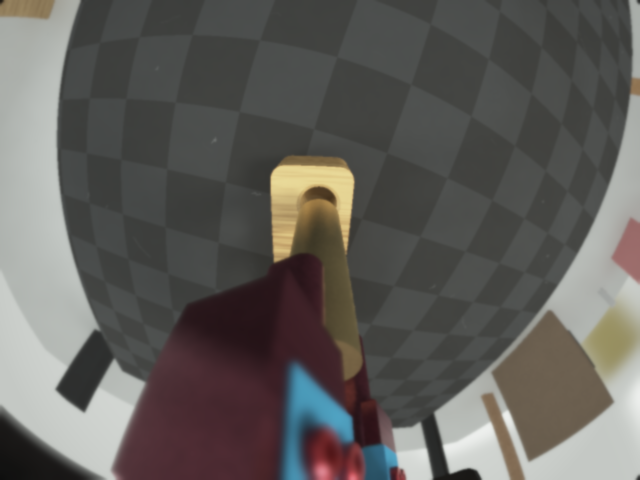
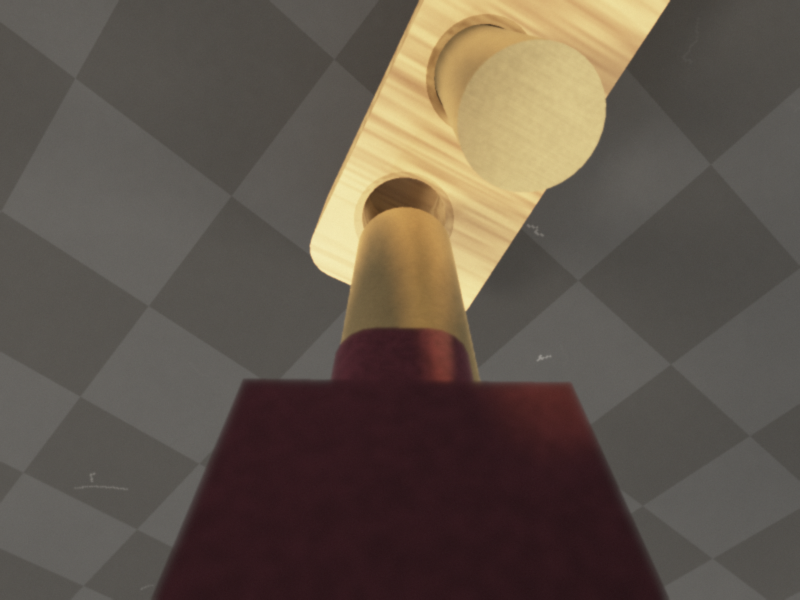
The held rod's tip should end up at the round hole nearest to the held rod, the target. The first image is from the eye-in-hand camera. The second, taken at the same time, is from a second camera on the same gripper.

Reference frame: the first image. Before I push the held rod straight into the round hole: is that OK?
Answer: Yes. It's lined up and straight, so slide it straight in.
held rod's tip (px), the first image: (318, 218)
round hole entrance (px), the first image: (318, 205)
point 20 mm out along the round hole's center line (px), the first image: (318, 218)
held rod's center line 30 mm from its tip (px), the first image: (317, 248)
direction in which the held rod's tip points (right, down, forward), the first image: [0.00, -0.47, 0.88]
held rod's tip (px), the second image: (404, 252)
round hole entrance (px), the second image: (403, 221)
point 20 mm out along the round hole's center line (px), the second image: (404, 251)
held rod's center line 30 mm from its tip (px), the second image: (405, 318)
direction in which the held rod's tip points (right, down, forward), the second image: [0.00, -0.47, 0.88]
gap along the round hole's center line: 20.5 mm
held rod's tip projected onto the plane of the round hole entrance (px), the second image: (403, 221)
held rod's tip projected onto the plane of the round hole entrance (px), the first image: (318, 205)
